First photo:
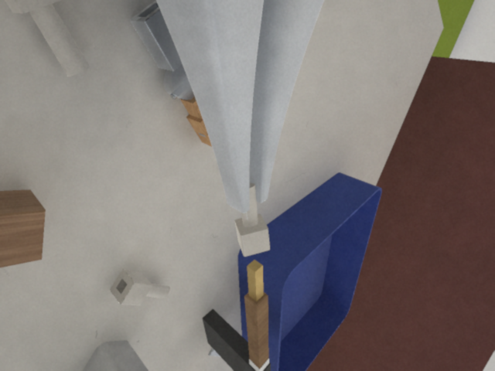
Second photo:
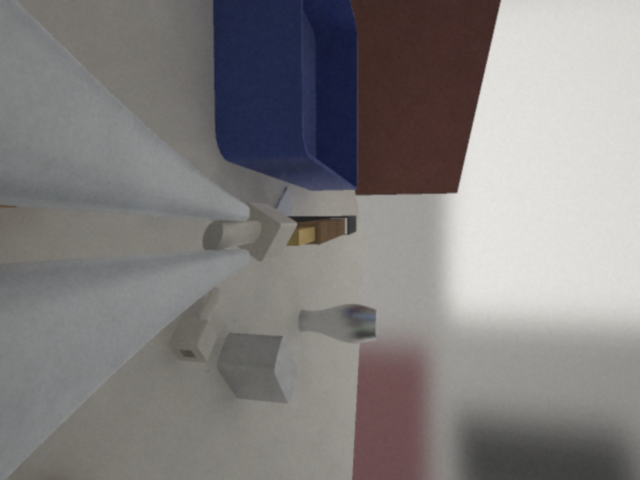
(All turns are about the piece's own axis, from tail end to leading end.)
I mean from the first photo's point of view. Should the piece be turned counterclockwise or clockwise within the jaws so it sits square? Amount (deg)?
Counterclockwise, 31°
